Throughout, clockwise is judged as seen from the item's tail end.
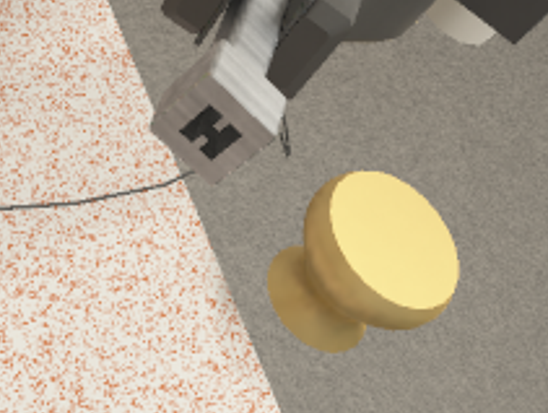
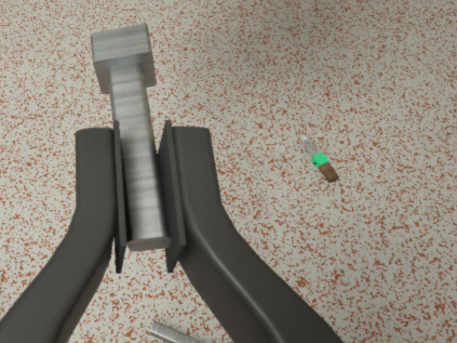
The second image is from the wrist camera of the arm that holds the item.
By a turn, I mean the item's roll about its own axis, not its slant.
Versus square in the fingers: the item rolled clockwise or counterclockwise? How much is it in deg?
11° counterclockwise
